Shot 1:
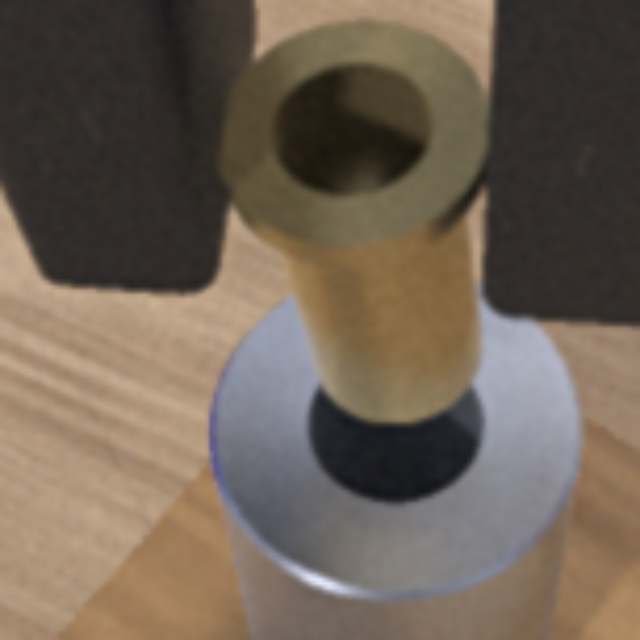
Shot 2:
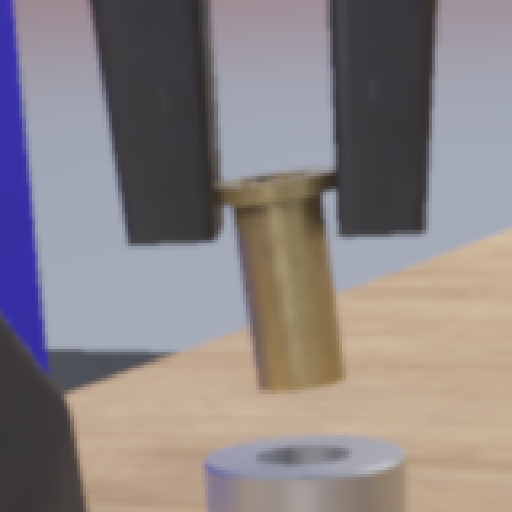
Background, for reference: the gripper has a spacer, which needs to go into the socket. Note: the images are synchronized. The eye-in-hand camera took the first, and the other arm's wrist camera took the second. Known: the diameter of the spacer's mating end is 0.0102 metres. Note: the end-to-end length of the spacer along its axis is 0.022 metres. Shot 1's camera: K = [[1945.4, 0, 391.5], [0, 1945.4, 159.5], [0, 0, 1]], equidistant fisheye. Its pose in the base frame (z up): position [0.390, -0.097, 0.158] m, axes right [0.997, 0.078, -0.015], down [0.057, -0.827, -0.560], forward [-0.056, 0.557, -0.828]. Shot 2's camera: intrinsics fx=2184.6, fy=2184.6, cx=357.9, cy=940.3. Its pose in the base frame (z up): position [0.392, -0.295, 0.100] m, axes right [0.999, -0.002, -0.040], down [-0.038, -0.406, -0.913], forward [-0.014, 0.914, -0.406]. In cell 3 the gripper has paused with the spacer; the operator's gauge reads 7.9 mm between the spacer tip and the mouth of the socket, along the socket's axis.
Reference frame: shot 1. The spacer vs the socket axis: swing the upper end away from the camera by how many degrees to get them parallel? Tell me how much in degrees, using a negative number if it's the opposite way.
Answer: -1
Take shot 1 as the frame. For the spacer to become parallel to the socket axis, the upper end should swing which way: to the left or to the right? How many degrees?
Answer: right, 5°
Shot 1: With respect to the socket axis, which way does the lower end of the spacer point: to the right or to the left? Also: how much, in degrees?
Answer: right, 5°
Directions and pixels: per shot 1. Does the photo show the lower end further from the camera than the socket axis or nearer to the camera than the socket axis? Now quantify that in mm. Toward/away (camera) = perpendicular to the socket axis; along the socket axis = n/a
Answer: further, 1.1 mm
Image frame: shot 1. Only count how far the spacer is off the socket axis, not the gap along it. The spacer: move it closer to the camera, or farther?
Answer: Closer
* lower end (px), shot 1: [398, 346]
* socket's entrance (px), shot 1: [395, 422]
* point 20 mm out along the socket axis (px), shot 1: [390, 256]
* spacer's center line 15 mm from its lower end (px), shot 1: [369, 208]
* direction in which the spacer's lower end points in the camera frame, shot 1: [0.10, 0.56, 0.82]
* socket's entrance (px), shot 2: [304, 454]
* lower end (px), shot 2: [302, 382]
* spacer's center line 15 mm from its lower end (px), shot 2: [283, 246]
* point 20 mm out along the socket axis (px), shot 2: [295, 274]
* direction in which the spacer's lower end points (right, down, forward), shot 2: [0.13, 0.91, 0.40]
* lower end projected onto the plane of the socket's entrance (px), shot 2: [305, 452]
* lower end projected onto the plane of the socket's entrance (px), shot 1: [399, 407]
